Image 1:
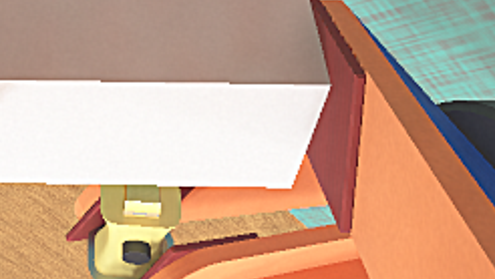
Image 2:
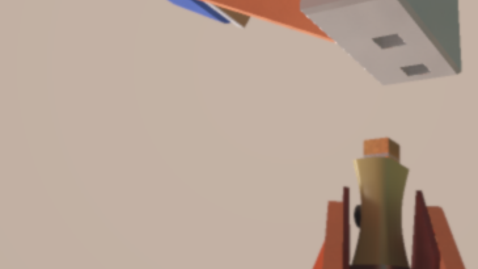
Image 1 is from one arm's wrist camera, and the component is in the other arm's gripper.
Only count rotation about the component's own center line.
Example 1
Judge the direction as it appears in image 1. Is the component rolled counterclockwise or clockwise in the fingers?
Clockwise
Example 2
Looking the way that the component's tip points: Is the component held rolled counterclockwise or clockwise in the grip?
Counterclockwise
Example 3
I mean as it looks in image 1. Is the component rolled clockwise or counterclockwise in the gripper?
Clockwise
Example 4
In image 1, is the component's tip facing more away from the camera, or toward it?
Toward
